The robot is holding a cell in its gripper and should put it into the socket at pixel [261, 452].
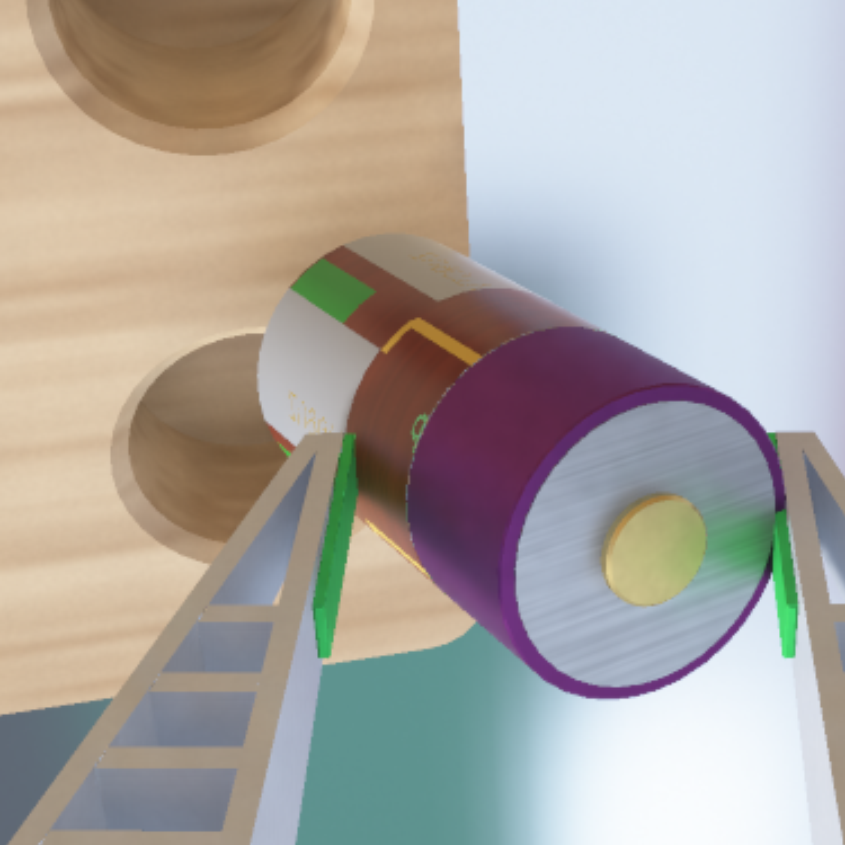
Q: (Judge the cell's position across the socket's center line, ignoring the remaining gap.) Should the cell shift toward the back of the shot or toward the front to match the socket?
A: Toward the back
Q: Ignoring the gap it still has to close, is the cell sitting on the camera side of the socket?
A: Yes
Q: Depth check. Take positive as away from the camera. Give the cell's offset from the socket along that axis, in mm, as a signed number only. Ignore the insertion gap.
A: -13.2
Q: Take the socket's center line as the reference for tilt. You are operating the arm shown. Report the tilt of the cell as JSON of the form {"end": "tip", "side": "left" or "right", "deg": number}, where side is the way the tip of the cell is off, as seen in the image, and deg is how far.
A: {"end": "tip", "side": "left", "deg": 18}
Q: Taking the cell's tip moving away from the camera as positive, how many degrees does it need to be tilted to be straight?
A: -11°
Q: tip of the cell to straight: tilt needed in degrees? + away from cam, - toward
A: -11°
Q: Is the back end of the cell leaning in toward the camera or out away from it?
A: toward
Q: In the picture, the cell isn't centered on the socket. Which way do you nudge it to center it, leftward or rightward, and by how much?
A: Leftward, 13.6 mm
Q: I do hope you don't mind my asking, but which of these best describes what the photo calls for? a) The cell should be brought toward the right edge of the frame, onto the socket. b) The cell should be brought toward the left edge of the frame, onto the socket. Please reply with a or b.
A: b
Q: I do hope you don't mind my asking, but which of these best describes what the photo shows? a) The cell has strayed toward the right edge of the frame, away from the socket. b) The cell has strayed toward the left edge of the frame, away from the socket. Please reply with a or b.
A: a
